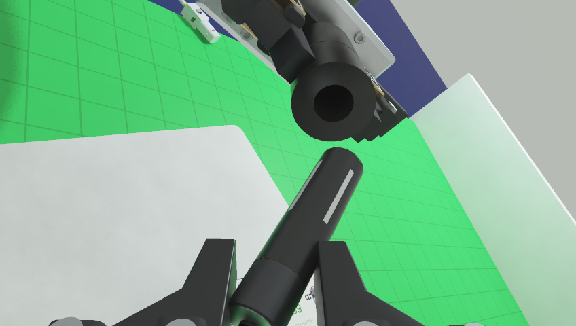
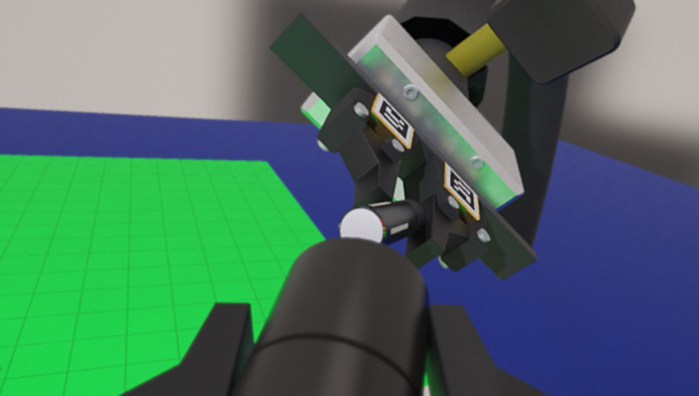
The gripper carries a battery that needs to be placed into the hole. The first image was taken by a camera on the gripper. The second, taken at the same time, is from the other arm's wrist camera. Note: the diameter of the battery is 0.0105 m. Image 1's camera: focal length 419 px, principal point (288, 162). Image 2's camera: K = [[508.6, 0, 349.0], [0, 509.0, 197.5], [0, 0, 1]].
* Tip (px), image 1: (342, 164)
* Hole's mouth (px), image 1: (333, 103)
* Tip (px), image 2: (361, 231)
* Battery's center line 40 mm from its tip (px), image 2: (404, 217)
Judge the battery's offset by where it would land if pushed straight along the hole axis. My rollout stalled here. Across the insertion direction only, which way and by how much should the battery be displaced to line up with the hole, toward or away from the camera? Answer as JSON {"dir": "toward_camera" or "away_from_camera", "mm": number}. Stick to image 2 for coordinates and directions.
{"dir": "toward_camera", "mm": 4.0}
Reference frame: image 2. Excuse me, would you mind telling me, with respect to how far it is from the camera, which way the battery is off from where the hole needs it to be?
Too far from the camera
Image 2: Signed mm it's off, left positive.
2.4 mm
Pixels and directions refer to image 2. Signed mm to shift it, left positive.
-2.4 mm
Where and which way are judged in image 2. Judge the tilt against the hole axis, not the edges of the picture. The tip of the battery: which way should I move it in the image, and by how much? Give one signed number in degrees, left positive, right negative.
-15°
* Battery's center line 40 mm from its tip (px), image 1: (262, 305)
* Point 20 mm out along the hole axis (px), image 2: (372, 233)
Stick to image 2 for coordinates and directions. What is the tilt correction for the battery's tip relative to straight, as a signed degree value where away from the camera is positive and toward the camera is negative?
+23°
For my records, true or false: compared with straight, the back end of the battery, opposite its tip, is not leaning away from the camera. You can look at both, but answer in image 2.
False
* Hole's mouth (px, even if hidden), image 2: (356, 298)
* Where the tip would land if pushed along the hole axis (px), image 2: (337, 311)
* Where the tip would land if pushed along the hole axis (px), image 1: (331, 118)
